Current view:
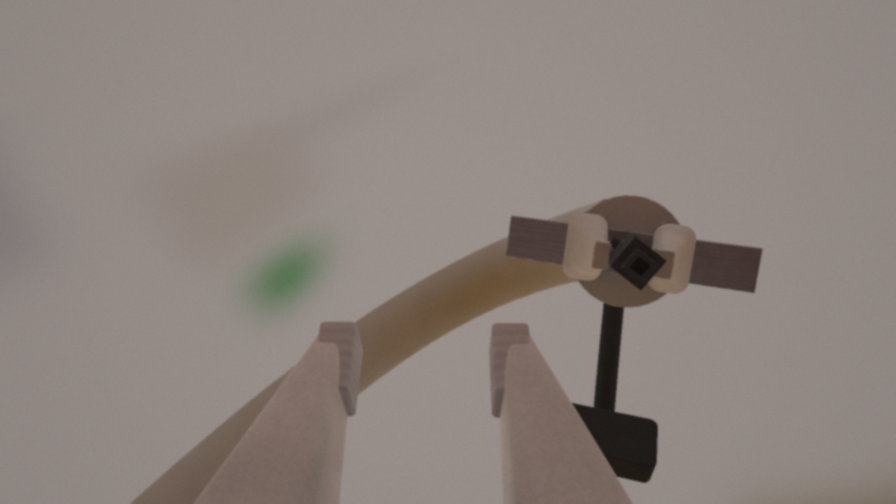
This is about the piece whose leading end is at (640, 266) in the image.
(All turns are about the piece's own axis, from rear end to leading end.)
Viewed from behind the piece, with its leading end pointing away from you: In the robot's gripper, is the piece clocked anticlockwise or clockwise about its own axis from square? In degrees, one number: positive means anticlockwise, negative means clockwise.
31
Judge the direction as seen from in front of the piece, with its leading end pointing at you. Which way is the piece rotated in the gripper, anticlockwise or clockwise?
clockwise
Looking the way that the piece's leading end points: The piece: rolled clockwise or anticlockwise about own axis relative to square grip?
anticlockwise
